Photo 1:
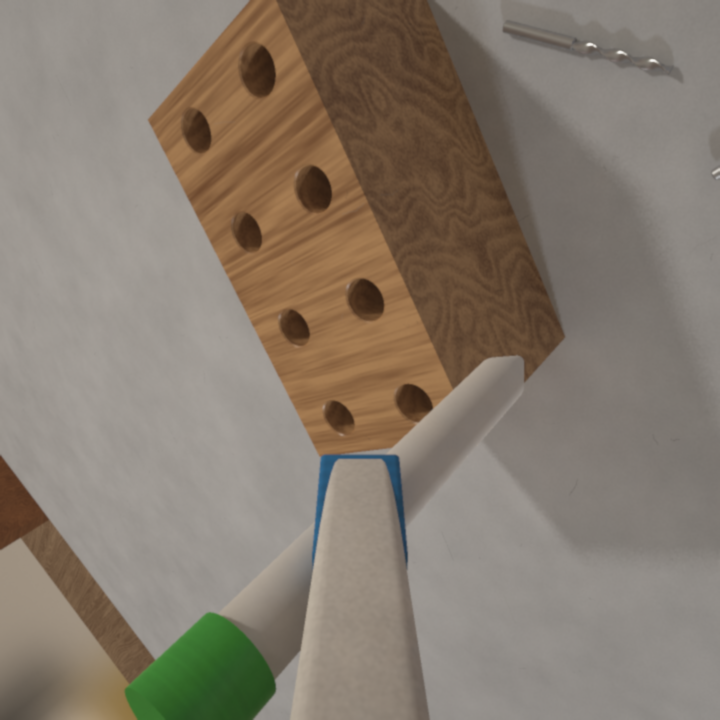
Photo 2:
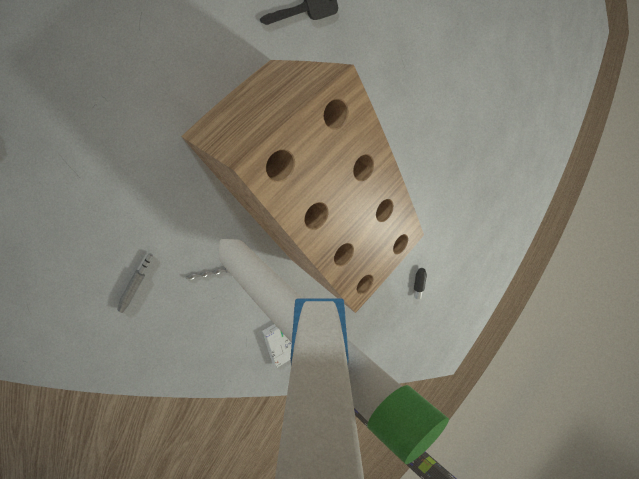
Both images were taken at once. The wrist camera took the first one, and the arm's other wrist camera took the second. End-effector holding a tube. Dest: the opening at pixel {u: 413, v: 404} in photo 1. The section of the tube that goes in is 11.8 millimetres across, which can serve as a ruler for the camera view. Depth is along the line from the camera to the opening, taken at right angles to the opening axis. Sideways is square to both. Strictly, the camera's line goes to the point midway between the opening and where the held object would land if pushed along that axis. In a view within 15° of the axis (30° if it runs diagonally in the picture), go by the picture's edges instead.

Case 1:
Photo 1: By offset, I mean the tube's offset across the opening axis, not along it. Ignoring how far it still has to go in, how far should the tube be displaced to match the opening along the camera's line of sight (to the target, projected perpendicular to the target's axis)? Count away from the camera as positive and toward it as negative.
+37.7 mm

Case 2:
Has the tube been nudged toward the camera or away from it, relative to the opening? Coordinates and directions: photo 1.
Toward it
